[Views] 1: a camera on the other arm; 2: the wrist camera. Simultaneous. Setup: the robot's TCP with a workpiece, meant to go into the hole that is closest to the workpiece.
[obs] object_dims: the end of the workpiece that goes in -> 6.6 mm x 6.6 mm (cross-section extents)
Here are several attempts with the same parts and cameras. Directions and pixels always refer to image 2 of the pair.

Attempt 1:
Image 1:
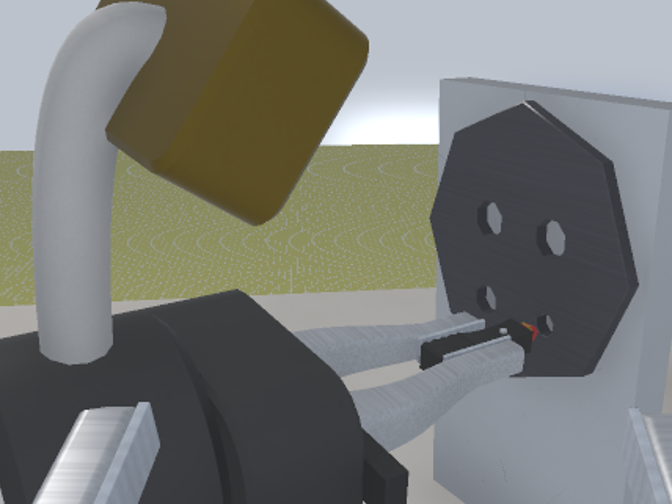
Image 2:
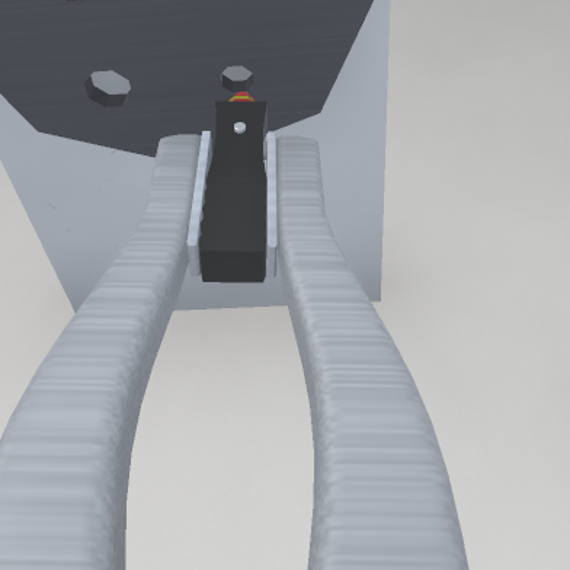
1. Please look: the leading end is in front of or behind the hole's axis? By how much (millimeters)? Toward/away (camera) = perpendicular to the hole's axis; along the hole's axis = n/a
In front, 0.2 mm
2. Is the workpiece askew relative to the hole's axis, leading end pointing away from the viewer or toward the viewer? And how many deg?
0 degrees
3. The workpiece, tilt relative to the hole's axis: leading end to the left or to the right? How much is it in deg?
0 degrees

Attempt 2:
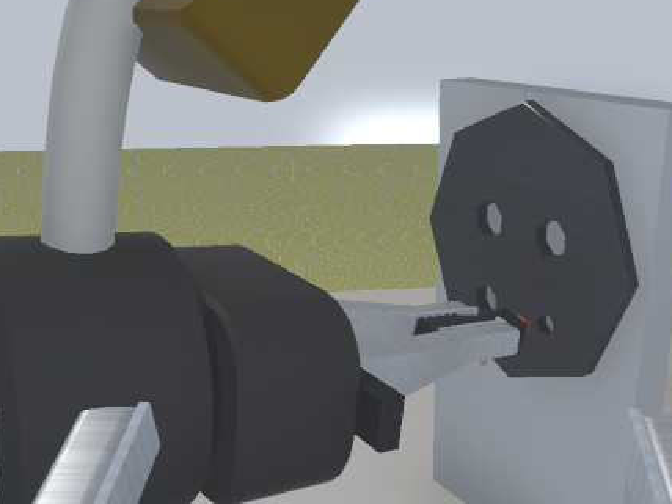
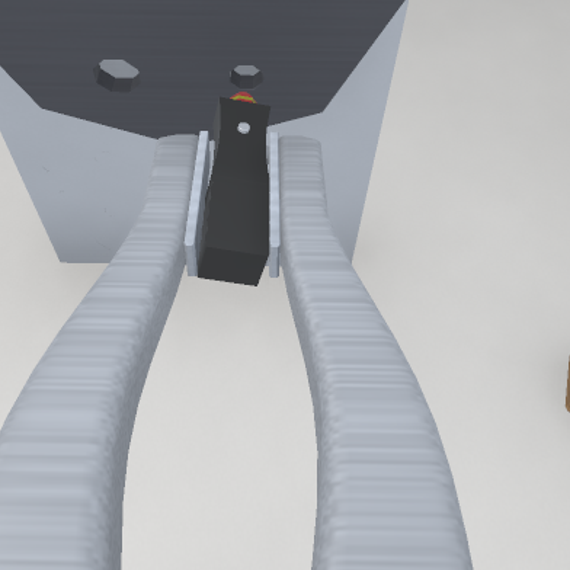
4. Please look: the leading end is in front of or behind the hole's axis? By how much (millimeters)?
In front, 1.6 mm
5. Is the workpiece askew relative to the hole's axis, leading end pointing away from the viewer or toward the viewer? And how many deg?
Away, 8 degrees
